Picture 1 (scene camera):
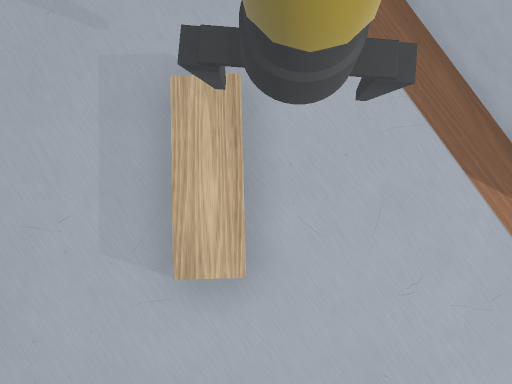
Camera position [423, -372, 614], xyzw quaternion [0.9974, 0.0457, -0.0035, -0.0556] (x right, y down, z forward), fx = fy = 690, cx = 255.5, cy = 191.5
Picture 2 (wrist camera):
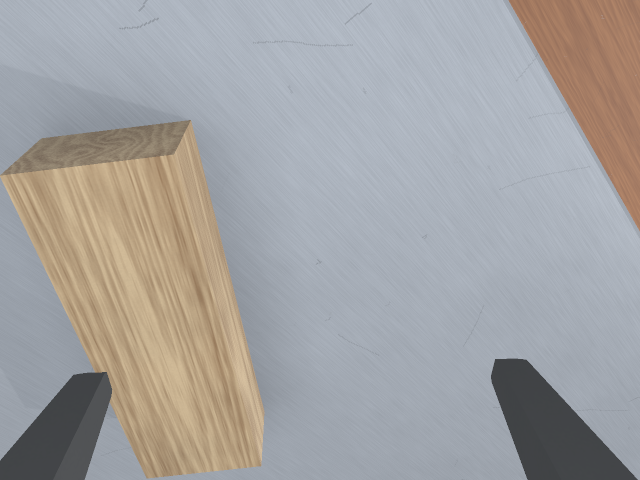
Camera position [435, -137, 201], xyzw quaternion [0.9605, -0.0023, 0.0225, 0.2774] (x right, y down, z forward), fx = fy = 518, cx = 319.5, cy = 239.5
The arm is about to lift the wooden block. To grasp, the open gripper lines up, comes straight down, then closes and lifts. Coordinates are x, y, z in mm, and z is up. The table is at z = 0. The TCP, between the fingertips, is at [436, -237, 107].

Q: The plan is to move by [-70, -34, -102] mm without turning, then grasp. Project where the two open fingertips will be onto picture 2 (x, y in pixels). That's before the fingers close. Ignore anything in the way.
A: [34, 264] and [254, 258]

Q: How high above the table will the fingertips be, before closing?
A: 5 mm

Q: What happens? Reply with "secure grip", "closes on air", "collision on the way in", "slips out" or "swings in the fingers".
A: secure grip
